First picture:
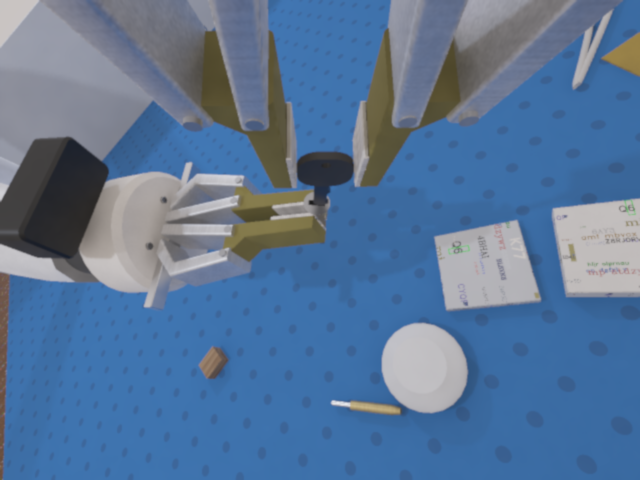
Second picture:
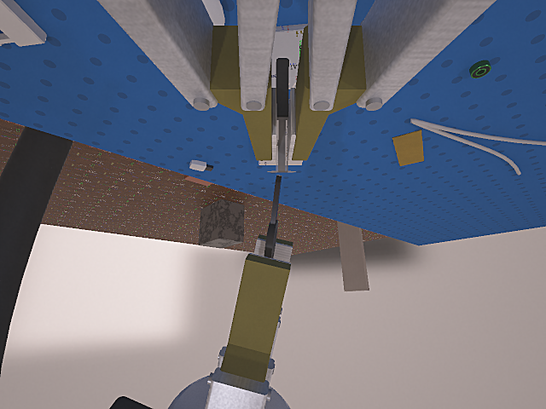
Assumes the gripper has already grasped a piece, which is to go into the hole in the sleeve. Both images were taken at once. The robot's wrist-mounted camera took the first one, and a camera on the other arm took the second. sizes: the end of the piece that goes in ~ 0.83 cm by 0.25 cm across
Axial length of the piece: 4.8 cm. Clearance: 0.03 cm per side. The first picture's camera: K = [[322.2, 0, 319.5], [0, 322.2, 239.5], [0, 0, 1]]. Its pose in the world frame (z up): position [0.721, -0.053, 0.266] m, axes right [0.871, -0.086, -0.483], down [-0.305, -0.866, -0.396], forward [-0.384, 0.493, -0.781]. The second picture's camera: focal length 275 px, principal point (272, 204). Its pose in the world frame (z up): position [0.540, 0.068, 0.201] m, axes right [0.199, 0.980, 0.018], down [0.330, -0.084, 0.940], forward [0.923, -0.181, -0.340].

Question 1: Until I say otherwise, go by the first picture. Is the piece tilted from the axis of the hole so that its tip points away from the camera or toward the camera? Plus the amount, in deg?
7 degrees away

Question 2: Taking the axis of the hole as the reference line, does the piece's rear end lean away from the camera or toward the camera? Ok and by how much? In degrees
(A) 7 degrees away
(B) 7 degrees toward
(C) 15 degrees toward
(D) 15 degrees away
B

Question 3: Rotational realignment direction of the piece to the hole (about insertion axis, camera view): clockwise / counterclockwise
clockwise

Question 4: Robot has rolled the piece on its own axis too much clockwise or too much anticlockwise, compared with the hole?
anticlockwise

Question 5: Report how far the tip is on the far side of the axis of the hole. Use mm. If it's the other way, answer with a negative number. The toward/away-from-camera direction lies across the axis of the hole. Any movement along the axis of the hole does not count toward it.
-1

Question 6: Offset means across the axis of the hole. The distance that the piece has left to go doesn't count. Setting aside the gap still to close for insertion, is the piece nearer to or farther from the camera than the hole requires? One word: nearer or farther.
nearer
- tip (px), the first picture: (320, 203)
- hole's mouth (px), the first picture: (316, 203)
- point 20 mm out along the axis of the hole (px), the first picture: (317, 182)
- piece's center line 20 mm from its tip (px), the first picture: (323, 186)
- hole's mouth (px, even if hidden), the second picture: (281, 171)
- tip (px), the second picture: (279, 175)
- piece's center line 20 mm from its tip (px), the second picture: (274, 214)
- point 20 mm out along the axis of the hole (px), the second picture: (281, 211)
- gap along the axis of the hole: 2 mm
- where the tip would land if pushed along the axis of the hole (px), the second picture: (279, 171)
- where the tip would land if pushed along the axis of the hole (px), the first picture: (320, 205)
